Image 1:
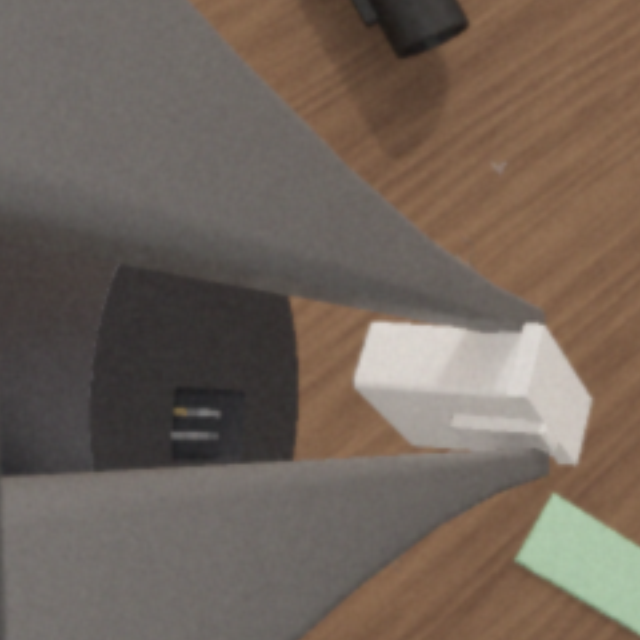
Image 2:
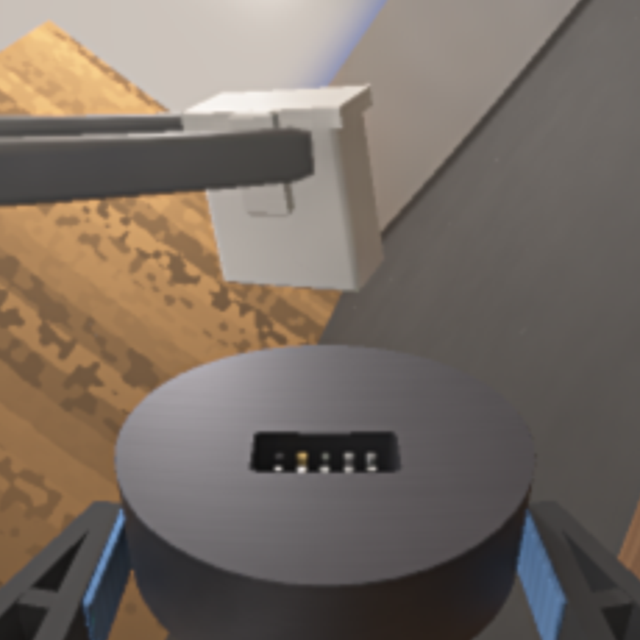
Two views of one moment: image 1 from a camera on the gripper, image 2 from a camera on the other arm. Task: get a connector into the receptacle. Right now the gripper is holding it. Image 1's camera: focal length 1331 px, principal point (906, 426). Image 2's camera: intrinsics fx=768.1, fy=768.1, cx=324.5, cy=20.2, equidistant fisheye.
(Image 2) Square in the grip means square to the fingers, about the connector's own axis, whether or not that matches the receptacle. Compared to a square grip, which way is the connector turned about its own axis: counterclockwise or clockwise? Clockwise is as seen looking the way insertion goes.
Clockwise

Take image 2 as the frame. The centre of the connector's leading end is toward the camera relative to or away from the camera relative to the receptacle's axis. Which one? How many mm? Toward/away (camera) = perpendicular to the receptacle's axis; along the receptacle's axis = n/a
Away, 4.9 mm

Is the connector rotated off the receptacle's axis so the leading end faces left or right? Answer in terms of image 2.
Right

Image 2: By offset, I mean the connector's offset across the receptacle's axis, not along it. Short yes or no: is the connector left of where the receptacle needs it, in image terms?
Yes

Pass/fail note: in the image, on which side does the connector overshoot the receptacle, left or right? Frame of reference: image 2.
Left

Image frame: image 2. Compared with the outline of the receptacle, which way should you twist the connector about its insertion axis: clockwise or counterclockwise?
Twist it counterclockwise.
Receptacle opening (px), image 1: (210, 424)
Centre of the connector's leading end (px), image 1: (392, 386)
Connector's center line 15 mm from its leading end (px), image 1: (528, 395)
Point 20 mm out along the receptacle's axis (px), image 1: (399, 432)
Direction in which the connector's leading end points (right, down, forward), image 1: [-0.99, -0.07, 0.10]
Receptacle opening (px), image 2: (325, 452)
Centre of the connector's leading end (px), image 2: (303, 272)
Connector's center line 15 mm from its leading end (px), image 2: (280, 134)
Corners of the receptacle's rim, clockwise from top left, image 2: (254, 431), (396, 431), (402, 472), (248, 472)
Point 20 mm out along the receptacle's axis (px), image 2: (325, 288)
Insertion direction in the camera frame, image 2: [0.00, 1.00, 0.07]
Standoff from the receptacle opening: 19.7 mm
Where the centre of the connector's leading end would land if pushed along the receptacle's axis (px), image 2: (305, 427)
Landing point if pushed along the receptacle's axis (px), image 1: (202, 378)

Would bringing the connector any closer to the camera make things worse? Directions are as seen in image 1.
Yes

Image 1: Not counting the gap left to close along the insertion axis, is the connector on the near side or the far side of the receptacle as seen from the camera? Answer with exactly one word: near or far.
near
